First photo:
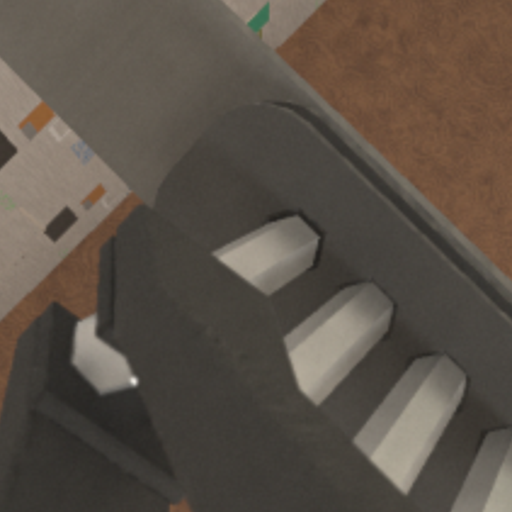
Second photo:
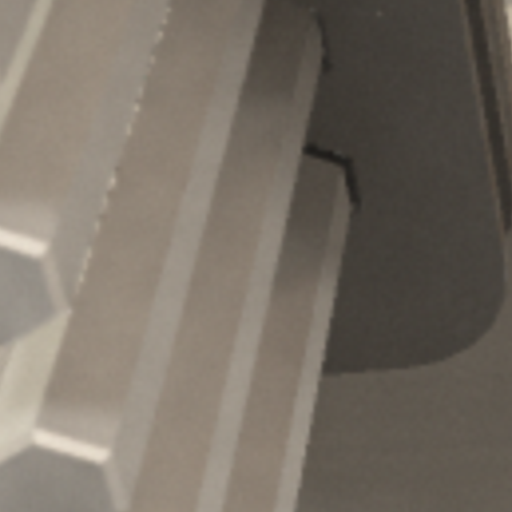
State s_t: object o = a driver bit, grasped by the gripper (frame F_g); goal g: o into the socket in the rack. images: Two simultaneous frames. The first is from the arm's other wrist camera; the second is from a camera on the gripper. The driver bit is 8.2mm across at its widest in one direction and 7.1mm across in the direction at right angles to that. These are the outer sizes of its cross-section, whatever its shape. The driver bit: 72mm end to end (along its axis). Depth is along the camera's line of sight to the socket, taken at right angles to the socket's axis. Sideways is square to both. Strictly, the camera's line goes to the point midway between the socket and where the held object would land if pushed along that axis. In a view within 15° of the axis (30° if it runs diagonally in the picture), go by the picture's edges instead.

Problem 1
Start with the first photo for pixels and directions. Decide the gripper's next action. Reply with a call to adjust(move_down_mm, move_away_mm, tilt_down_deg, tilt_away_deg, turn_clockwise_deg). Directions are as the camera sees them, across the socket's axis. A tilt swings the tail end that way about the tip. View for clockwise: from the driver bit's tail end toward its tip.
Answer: adjust(-0.2, 0.0, 0, 0, 0)
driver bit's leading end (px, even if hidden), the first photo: (291, 243)
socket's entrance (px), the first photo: (291, 242)
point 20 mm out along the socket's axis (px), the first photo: (252, 265)
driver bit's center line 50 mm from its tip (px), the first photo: (178, 311)
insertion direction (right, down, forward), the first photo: [0.33, -0.13, 0.93]
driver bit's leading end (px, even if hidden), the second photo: (301, 187)
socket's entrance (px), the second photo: (301, 188)
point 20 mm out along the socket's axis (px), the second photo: (264, 357)
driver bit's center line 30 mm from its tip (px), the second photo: (244, 454)
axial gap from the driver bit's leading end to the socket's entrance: 0.2 mm
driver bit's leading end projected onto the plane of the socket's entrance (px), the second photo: (302, 186)
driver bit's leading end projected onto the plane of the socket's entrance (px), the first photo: (292, 243)
